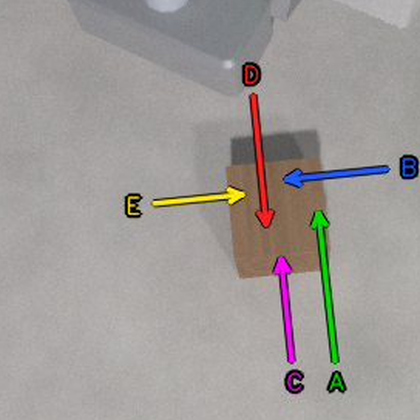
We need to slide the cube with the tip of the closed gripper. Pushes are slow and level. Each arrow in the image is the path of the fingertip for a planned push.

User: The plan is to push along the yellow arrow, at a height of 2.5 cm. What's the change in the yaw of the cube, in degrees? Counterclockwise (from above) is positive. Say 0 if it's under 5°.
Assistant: -23
